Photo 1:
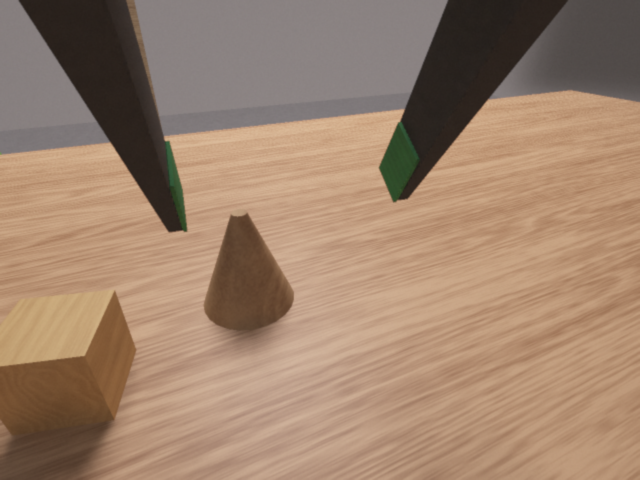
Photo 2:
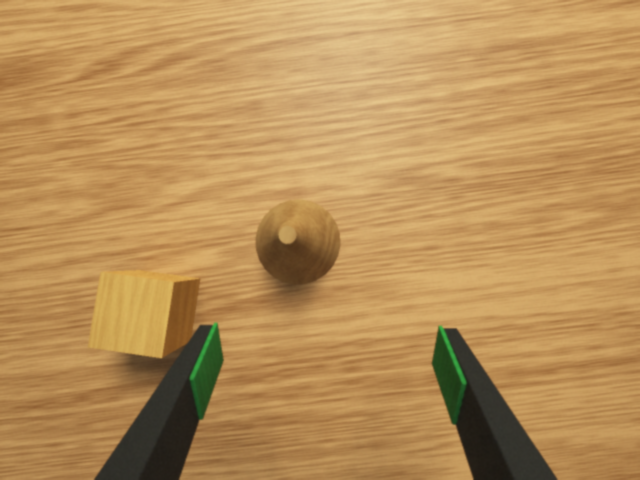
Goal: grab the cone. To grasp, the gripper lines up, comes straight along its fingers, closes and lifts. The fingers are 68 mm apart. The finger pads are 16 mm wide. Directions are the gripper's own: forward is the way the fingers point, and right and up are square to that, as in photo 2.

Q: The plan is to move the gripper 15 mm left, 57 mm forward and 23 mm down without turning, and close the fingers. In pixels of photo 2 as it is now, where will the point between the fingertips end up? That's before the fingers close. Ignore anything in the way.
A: [297, 297]

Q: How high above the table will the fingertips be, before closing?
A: 8 mm

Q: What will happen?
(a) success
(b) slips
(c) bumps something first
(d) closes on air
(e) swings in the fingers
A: d

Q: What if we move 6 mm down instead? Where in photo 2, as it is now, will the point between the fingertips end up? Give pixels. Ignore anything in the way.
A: [327, 358]

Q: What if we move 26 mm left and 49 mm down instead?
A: [259, 440]

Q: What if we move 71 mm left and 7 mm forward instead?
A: [119, 326]

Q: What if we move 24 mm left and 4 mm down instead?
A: [254, 352]

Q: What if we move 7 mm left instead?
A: [304, 342]

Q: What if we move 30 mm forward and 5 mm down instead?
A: [327, 300]
